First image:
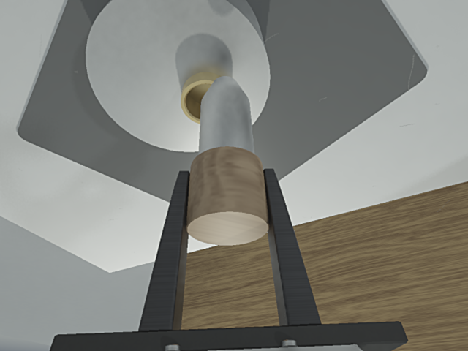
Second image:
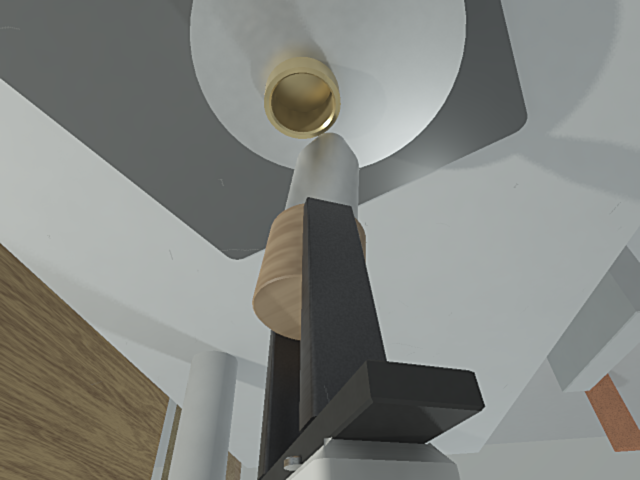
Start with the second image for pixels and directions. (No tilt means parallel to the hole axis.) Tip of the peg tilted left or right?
Right
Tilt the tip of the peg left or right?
Left
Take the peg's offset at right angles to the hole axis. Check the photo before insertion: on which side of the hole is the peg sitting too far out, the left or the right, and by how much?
The right, 12 mm
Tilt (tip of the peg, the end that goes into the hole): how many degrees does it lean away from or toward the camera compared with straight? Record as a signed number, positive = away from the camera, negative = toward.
2.8°
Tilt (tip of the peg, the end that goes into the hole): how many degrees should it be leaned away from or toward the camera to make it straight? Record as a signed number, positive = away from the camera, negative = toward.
-2.8°
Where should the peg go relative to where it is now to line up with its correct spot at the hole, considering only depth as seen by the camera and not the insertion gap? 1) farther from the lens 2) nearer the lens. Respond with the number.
2
